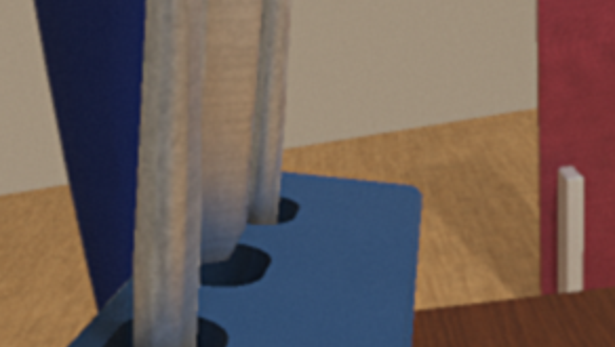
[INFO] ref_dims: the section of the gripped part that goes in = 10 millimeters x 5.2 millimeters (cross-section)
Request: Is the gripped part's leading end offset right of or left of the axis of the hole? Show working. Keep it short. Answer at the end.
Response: Leading end at [206, 258], hole at [222, 263]
Gap along the axis ≈ 2.2 mm
Pushed straight in, it lands at [206, 274]
Its miss has a component of 15.2 px left
Scale that way ≈ 7.74 px/mm
Offset = 15.2 / 7.74 = 2.0 mm
Answer: Left
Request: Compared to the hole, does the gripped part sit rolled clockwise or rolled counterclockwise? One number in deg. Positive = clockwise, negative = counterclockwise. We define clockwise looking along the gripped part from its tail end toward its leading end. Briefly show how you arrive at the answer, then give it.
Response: Across its leading end, its midline runs from [185, 261] to [227, 255]
Matched to the hole, that would run from [201, 265] to [212, 250]
So it's rolled about 48° clockwise
Answer: 48
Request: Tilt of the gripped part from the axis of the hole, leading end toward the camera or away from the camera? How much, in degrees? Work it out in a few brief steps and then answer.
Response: Leading end at [206, 258]
20 mm back along its center line: [215, 93]
If it were straight, that would be at [215, 93]
The difference has a component of 0.0 px toward the camera
At about 1.51 px/mm, that's 0.0 / 1.51 = 0.0 mm
Its tail end leans asin(0.0 / 20) = 0° that way
Answer: 0°
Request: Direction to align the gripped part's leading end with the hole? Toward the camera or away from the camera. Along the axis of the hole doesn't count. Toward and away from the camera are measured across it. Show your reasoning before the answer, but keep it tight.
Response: Leading end at [206, 258], hole at [222, 263]
Gap along the axis ≈ 2.2 mm
Pushed straight in, it lands at [206, 274]
Its miss has a component of 12.5 px toward the camera
Scale that way ≈ 2.77 px/mm
Offset = 12.5 / 2.77 = 4.5 mm
Answer: Away
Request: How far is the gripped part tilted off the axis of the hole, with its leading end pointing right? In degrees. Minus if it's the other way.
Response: 0
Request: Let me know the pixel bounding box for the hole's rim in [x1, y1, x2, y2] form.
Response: [171, 242, 271, 287]
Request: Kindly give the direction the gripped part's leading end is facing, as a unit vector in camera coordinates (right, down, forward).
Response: [-0.04, 0.89, 0.46]
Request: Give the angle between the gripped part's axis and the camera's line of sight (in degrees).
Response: 70°
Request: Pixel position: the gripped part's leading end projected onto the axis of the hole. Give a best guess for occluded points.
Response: [223, 246]
